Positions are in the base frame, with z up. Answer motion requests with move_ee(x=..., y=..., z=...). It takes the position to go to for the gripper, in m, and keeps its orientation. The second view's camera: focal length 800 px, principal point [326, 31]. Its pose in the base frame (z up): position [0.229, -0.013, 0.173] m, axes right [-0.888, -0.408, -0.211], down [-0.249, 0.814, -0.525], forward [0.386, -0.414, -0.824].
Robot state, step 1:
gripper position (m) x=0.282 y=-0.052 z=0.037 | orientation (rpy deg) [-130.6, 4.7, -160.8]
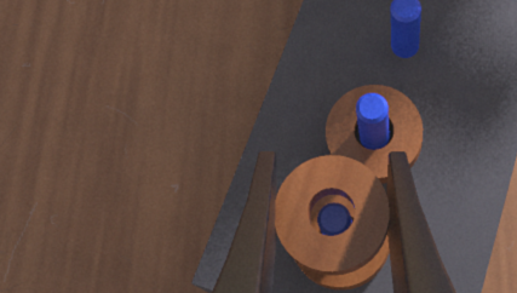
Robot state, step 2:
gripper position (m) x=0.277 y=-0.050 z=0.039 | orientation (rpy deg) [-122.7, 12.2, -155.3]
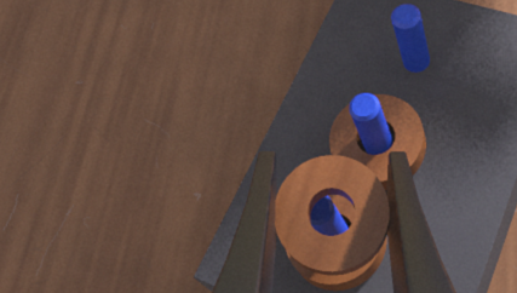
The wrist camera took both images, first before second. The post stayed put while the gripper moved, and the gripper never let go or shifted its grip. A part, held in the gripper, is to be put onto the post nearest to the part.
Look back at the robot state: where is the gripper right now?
x=0.277 y=-0.050 z=0.039
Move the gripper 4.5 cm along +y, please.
move_ee(x=0.277, y=-0.005, z=0.039)
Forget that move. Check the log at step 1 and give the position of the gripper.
x=0.282 y=-0.052 z=0.037
